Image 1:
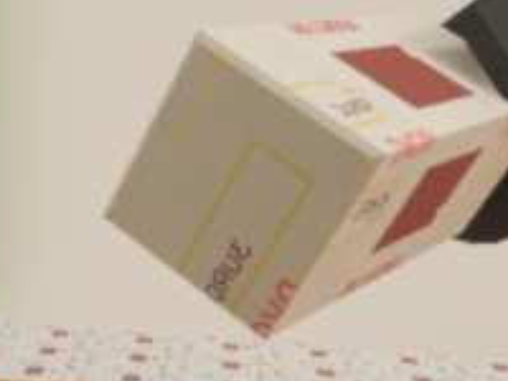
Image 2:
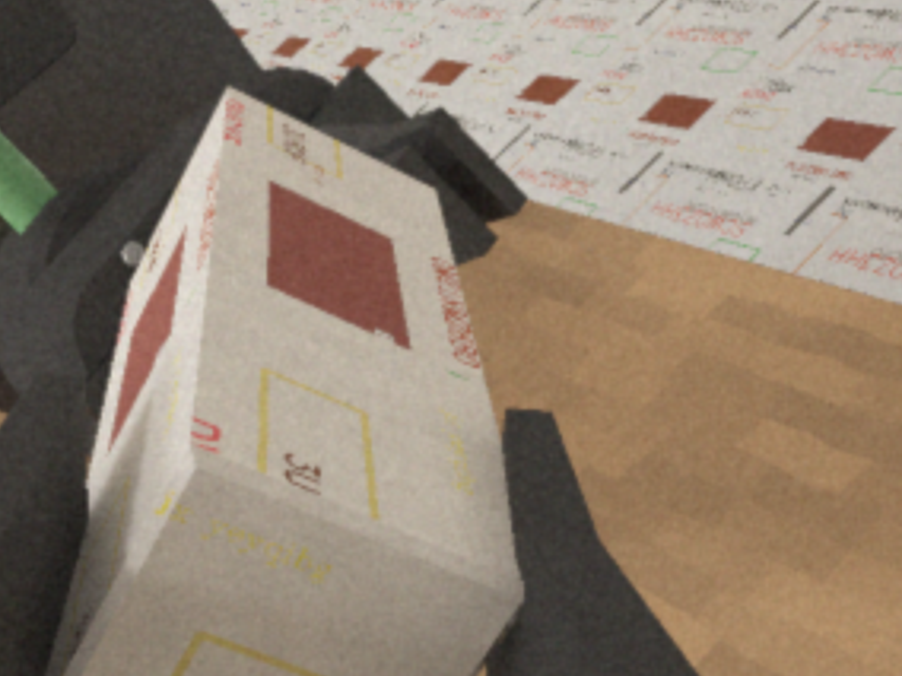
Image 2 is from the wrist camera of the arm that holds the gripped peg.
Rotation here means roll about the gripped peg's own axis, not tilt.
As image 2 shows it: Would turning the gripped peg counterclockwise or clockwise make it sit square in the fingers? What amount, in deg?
counterclockwise, 23.7°
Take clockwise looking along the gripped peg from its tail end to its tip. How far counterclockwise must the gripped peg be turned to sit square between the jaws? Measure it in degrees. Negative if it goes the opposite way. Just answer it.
+23.7
